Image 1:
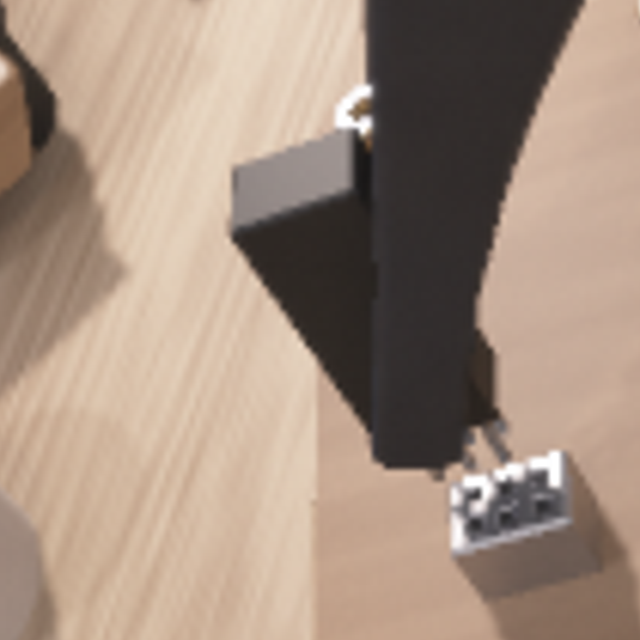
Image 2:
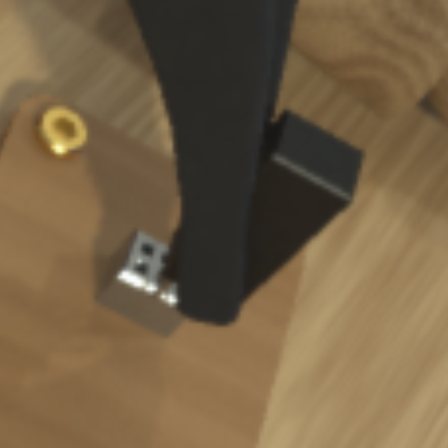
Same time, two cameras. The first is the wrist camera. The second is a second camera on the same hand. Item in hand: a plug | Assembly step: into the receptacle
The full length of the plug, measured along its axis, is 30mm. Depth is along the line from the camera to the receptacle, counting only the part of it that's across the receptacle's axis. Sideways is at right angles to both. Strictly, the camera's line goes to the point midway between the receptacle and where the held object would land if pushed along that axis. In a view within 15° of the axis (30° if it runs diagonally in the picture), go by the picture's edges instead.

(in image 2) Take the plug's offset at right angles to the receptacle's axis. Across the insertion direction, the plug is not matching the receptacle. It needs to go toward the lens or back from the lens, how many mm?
Back from the lens, 2.8 mm.
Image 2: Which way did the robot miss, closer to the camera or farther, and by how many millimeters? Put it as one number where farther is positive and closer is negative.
-2.8 mm
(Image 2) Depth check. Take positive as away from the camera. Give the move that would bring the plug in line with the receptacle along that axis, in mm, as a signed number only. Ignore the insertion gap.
+2.8
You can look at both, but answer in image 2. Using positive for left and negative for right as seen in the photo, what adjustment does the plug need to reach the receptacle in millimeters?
+3.1 mm
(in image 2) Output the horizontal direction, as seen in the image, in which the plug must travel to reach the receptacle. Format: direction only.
left
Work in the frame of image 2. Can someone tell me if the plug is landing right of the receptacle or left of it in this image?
It's landing right of it.
